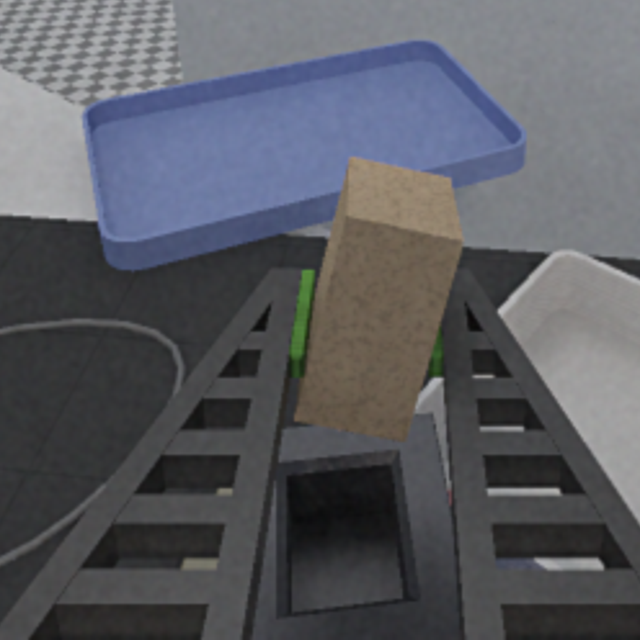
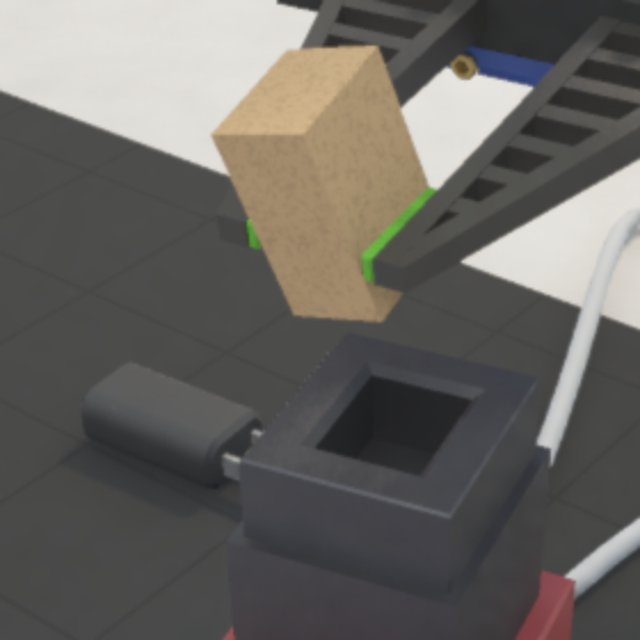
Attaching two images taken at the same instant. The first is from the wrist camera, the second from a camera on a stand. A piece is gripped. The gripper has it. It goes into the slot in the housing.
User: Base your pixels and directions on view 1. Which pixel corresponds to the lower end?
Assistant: x=351, y=385
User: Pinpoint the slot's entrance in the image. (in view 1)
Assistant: x=343, y=526
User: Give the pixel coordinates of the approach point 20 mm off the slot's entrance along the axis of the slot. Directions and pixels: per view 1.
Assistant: x=338, y=432
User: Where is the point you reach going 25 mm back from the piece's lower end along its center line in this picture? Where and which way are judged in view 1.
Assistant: x=394, y=224
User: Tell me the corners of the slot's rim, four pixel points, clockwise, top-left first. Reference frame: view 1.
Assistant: x=285, y=469, x=391, y=457, x=409, y=591, x=286, y=606
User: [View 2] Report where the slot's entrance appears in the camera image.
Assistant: x=394, y=416
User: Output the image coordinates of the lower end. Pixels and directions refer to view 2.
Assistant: x=371, y=274
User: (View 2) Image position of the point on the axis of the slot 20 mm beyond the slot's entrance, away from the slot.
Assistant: x=395, y=300
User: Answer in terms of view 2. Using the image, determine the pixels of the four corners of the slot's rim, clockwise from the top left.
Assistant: x=371, y=367, x=473, y=391, x=419, y=469, x=312, y=441
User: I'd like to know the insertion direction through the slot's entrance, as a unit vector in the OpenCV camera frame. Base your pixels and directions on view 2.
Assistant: [0.01, 0.77, 0.64]
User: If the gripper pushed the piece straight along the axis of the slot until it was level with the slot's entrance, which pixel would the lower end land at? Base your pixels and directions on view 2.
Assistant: x=372, y=424
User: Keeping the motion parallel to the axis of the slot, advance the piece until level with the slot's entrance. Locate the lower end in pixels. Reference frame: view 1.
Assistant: x=356, y=504
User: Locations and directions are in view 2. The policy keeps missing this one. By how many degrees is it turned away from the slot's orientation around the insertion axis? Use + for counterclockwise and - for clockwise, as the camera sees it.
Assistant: -6.8°
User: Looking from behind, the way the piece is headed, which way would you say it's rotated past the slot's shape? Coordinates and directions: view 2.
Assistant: Clockwise.
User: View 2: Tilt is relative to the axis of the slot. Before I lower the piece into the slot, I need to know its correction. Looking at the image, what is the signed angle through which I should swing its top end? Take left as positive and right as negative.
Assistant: -19.0°
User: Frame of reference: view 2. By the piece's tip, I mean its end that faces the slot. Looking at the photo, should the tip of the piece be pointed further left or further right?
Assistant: It should be pointed further left.
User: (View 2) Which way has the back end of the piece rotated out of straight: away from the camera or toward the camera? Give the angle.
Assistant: Toward the camera, 3.6°
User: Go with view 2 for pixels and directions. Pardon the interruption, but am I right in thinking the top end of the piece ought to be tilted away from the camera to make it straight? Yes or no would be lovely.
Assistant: Yes
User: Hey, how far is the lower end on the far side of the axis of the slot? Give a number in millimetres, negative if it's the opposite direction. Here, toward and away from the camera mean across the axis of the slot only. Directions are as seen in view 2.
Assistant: -2.0
